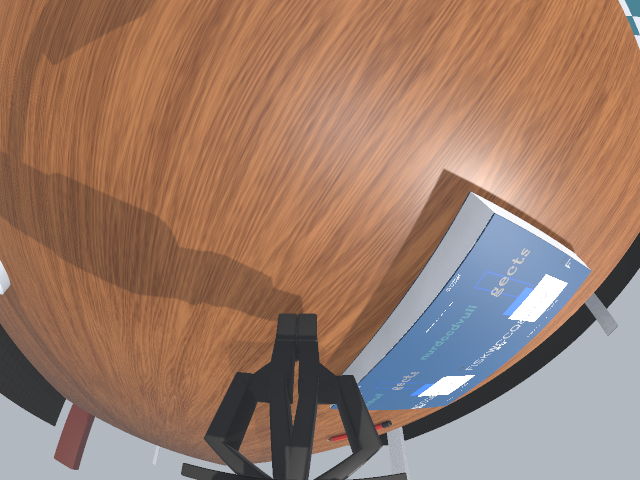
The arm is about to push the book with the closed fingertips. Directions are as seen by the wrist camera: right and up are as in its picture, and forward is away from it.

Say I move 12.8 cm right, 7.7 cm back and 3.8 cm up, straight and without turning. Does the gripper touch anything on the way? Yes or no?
No

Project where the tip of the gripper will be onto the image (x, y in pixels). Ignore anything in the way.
(604, 261)

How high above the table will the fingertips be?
5.3 cm
